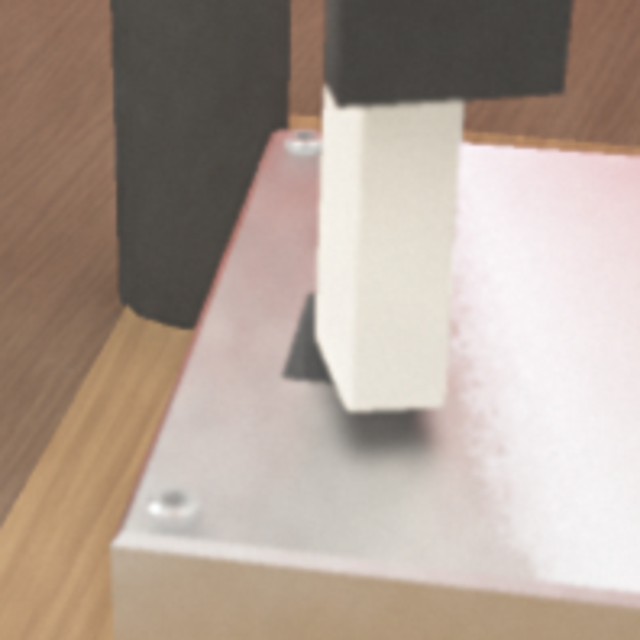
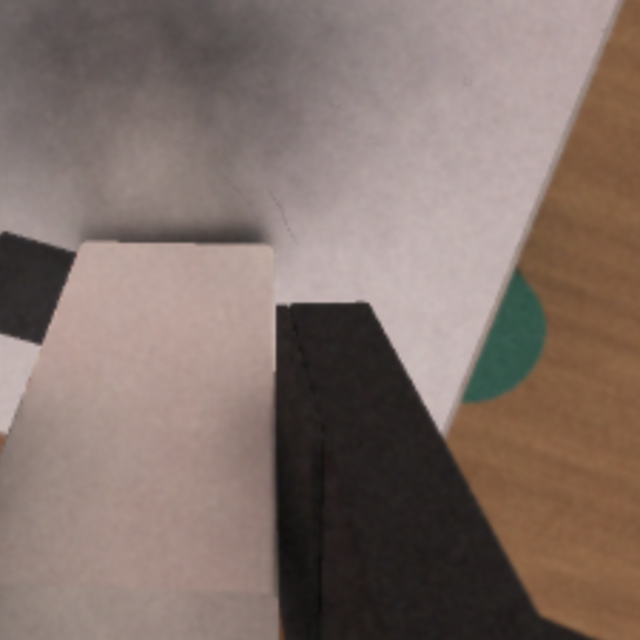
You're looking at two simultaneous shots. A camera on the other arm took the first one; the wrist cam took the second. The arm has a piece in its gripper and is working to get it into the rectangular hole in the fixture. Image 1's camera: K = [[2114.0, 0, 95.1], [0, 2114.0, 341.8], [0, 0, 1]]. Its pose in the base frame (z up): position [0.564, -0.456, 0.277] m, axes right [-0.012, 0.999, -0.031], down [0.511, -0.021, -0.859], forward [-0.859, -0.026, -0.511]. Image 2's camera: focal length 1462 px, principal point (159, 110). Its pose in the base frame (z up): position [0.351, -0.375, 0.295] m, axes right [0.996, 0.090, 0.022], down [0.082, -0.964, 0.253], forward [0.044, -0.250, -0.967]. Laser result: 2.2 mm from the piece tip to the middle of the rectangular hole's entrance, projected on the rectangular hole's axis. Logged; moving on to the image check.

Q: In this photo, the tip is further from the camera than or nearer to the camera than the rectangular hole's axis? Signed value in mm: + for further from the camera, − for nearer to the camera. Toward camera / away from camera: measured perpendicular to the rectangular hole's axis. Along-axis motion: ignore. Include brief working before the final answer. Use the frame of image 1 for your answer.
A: Image 1: tip at (378, 367), rectangular hole at (341, 338)
Image 2: tip at (176, 292), rectangular hole at (77, 304)
Let g be the gap along the axis, d the offset away from image 1's camera, and s the offset to the right in image 1
s ≈ 4.2 mm
In image 1 it looks -3.1 mm out along the axis: 0.86 g + 0.51 d - 0.01 s = -3.1
In image 2 it looks 10.2 mm across the axis (right is positive): -0.99 d + 0.11 s = 10.2
Solving: g = 2.3 mm, d = -9.8 mm
Answer: -9.8

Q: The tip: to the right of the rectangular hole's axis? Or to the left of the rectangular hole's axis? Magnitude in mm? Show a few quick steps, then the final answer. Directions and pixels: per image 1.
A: Tip at (378, 367), rectangular hole at (341, 338)
Gap along the axis ≈ 2.2 mm
Pushed straight in, it lands at (377, 384)
Its miss has a component of 37.3 px to the right
Scale that way ≈ 8.79 px/mm
Offset = 37.3 / 8.79 = 4.2 mm
Answer: Right, 4.2 mm

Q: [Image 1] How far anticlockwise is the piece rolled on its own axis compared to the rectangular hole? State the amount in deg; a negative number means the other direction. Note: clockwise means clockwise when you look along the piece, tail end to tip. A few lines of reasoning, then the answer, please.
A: Across its tip, its midline runs from (330, 369) to (425, 365)
Matched to the rectangular hole, that would run from (330, 363) to (426, 372)
So it's rolled about 18° anticlockwise
Answer: 18

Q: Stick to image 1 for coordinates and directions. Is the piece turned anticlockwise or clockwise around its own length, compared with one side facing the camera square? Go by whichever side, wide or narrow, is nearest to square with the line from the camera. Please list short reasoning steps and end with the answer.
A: Across its tip, its midline runs from (330, 369) to (425, 365)
Square to the camera, that would run from (329, 365) to (426, 370)
So it's rolled about 13° anticlockwise
Answer: Anticlockwise

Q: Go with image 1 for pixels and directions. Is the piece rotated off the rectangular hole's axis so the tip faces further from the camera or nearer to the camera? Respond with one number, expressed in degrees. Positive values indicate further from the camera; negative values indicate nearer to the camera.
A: -6
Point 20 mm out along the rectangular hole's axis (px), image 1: (346, 184)
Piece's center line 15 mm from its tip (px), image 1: (384, 243)
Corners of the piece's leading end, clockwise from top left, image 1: (314, 331), (406, 327), (446, 406), (347, 410)
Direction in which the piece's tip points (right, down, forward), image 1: [0.01, 0.90, 0.43]
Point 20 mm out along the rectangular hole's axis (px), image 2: (70, 387)
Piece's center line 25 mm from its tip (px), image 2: (159, 392)
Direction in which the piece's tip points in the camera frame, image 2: [0.07, -0.23, 0.97]
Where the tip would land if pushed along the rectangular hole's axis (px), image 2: (175, 284)

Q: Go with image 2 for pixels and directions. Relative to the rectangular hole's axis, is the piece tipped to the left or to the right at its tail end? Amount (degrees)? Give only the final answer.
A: Left, 5°

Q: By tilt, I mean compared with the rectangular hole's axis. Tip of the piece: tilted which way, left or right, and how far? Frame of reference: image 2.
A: 5° to the right
